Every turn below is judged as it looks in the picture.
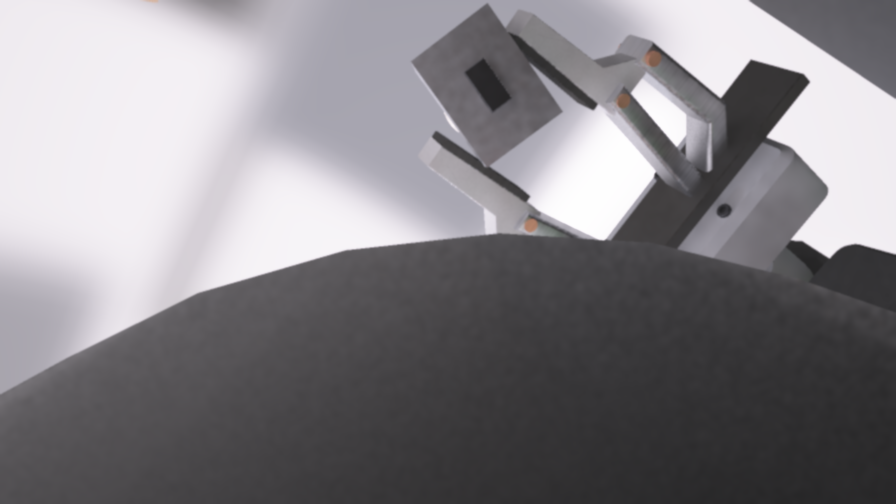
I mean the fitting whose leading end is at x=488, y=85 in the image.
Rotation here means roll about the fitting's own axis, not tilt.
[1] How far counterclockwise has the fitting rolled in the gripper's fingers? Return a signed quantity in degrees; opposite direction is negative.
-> -19
